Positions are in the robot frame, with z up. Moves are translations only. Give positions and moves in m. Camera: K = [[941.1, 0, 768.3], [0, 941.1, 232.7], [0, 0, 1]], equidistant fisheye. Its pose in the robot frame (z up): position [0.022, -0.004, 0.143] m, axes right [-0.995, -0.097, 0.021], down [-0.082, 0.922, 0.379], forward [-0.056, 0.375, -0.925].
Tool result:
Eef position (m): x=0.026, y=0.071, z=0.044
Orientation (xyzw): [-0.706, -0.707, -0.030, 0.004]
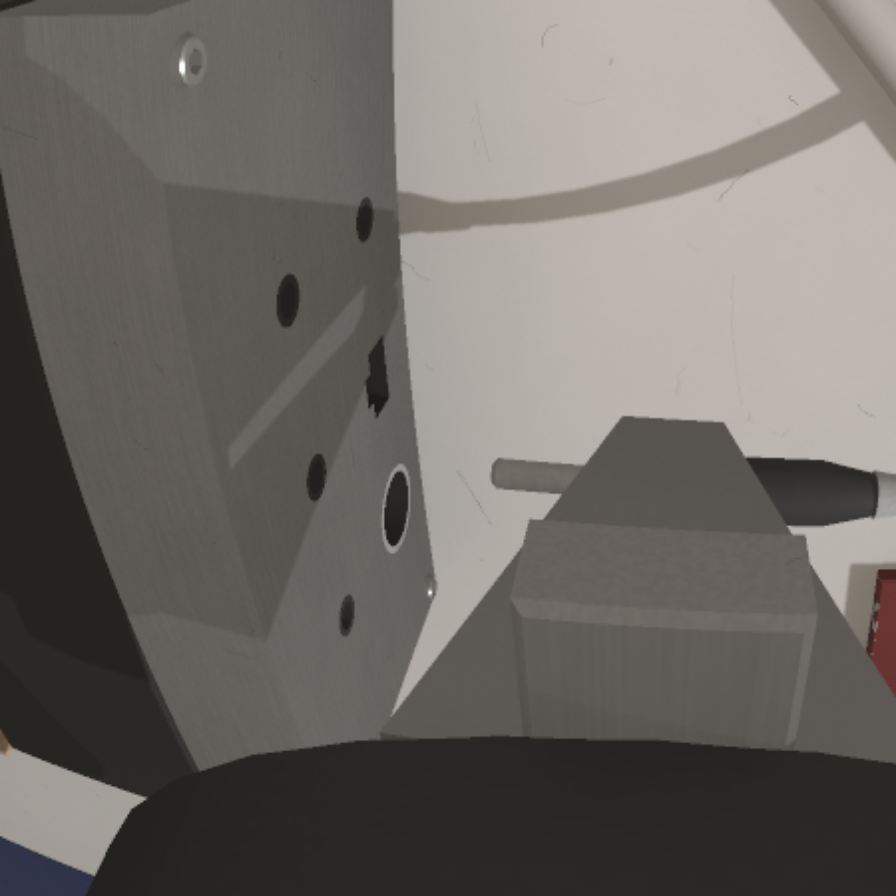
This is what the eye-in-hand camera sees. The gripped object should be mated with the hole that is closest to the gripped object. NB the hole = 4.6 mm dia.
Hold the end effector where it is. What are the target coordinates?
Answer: x=0.026, y=0.071, z=0.044
